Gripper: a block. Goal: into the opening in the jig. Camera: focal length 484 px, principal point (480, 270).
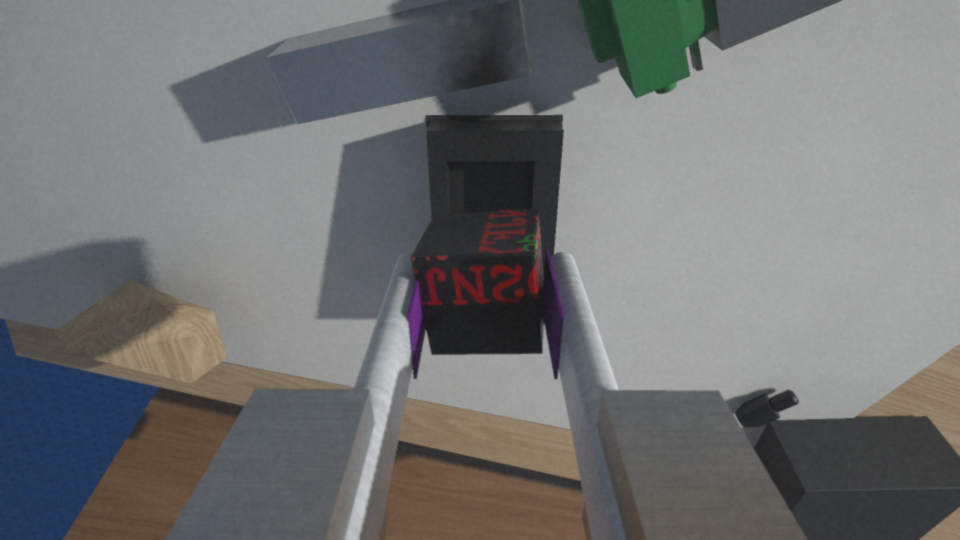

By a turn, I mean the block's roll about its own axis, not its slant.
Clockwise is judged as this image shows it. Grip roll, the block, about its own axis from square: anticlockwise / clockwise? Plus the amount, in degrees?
Anticlockwise, 7°
